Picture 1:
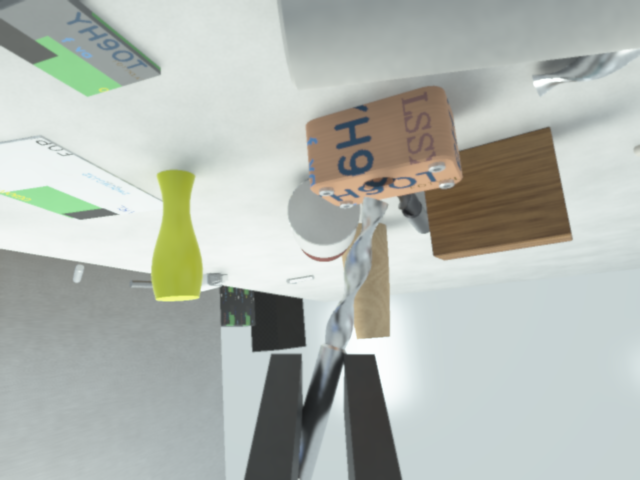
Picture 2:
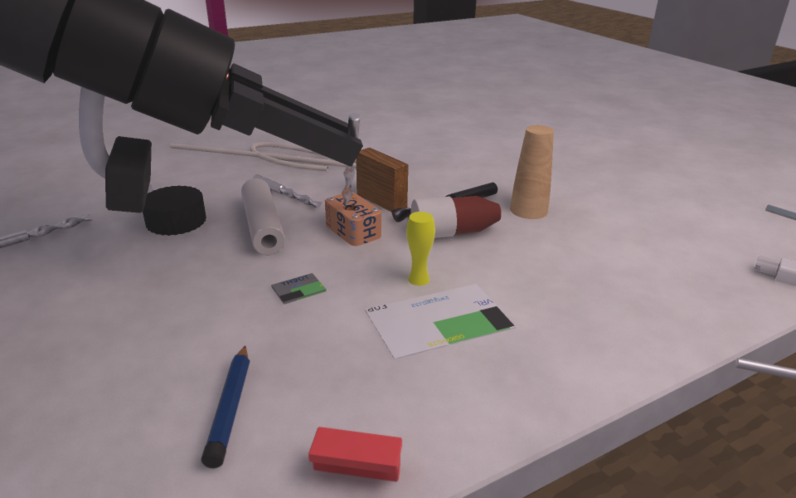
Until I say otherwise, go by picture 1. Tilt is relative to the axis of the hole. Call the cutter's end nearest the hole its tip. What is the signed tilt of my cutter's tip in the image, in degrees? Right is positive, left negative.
21°

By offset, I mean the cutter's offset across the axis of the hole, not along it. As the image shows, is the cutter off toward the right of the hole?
No

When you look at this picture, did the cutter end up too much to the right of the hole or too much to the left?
left

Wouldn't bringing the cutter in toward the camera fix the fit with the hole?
No
